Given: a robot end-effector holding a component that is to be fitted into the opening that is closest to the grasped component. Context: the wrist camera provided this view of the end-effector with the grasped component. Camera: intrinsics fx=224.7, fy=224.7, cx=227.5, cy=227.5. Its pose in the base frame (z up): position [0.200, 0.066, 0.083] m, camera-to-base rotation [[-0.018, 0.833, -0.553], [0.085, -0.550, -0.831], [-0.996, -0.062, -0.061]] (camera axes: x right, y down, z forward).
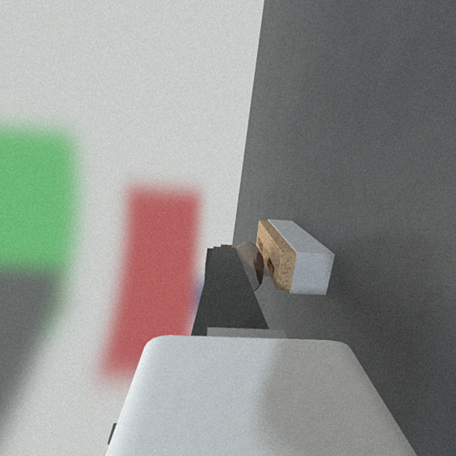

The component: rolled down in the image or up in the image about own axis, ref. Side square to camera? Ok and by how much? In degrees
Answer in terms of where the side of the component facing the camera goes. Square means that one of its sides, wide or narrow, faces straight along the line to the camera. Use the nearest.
26° down

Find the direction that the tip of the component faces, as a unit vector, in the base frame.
[0.00, 0.00, -1.00]

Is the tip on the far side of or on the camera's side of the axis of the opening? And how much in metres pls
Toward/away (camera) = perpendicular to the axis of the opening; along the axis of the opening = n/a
Unclear from this view: probably between 0.0150 m to the camera's side and 0.0010 m to the camera's side. I'd look again from closer, or from another side.

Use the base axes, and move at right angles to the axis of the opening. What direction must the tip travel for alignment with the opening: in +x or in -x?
-x

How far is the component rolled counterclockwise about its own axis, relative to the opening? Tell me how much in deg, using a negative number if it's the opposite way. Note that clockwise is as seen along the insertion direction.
0

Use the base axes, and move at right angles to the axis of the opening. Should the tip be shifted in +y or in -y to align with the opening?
-y

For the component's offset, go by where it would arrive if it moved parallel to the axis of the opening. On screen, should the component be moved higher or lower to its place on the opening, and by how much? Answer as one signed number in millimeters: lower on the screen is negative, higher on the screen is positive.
+1.6 mm

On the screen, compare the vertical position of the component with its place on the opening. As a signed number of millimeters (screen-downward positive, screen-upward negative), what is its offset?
+1.6 mm

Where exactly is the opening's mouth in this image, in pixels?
(271, 265)

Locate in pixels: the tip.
(269, 267)

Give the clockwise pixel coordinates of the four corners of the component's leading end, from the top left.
(267, 258), (273, 269), (272, 276), (267, 265)

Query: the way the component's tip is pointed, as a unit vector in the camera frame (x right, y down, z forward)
[1.00, 0.06, 0.06]

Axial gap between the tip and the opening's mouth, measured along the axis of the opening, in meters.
0.0019 m

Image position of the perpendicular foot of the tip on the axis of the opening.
(268, 265)

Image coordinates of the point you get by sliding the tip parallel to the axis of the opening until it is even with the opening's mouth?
(272, 267)

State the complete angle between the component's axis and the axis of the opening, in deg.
0
